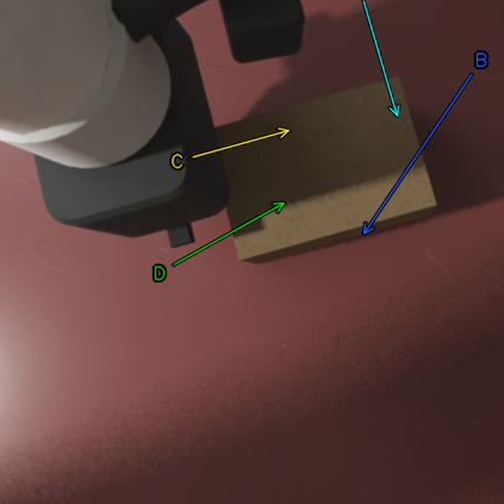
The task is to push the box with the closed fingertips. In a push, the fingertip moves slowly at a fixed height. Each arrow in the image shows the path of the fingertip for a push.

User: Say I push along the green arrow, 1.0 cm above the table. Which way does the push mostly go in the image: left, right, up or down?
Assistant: right

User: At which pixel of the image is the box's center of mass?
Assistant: [325, 175]

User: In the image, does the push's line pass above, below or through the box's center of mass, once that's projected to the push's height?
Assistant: Through it

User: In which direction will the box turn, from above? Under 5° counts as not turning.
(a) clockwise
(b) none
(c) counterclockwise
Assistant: b
